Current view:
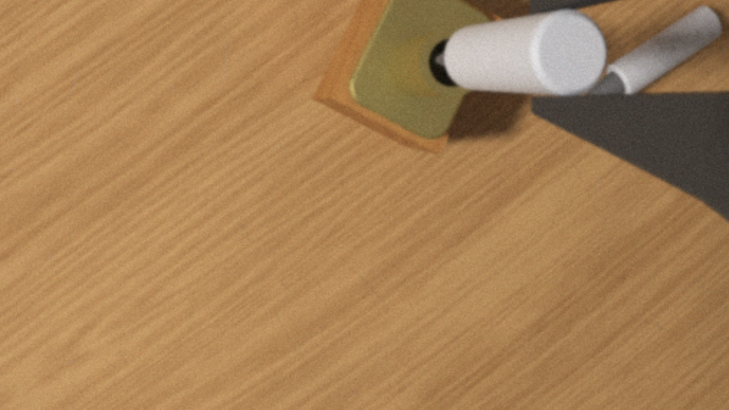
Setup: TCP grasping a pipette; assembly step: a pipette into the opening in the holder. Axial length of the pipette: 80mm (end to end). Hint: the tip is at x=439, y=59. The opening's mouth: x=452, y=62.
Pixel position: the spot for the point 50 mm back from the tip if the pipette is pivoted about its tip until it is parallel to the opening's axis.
x=514, y=48

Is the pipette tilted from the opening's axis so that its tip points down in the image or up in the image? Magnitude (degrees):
Up, 1.4°

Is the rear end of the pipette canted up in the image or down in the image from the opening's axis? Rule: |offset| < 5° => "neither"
neither

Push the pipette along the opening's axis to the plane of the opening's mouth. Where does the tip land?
x=431, y=60

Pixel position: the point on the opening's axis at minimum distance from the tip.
x=460, y=61

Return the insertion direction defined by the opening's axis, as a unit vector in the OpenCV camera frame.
[-0.13, -0.07, 0.99]

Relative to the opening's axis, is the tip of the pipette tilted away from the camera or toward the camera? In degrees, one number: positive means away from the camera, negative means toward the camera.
1.6

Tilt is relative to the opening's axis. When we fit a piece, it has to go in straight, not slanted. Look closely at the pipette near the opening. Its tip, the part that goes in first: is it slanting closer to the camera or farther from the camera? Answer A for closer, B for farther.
B

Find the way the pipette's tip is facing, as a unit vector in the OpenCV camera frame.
[-0.11, -0.10, 0.99]

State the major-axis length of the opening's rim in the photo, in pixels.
49 px

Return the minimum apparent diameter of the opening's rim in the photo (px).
46 px

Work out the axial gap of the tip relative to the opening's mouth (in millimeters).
7.1 mm

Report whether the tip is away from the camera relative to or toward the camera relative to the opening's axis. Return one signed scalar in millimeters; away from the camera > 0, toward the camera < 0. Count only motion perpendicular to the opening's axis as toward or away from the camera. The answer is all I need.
-5.7

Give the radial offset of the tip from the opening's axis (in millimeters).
5.8 mm
